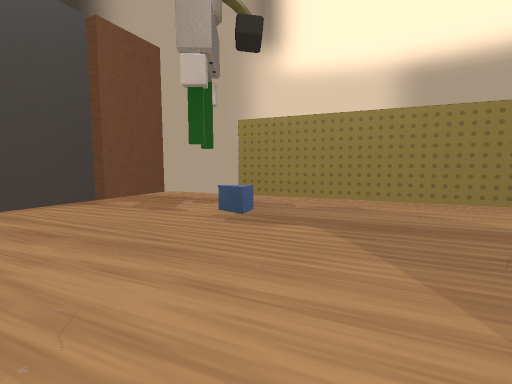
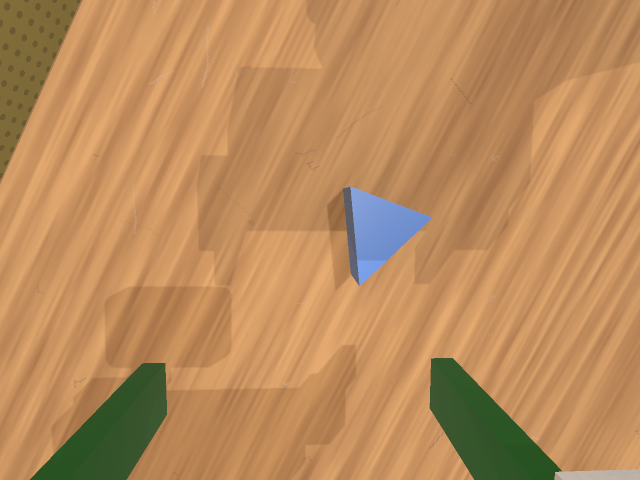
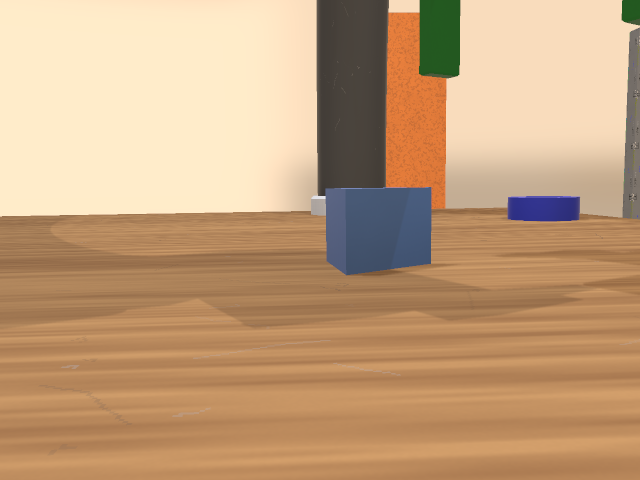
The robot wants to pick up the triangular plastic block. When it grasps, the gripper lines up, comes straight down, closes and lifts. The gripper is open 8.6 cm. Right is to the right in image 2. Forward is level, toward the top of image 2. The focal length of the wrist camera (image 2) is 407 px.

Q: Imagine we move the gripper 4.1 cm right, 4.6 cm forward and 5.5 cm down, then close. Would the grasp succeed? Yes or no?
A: Yes

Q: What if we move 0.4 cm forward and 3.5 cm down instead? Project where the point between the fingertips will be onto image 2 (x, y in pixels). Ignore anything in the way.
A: (300, 338)

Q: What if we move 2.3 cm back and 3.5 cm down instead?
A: (299, 401)
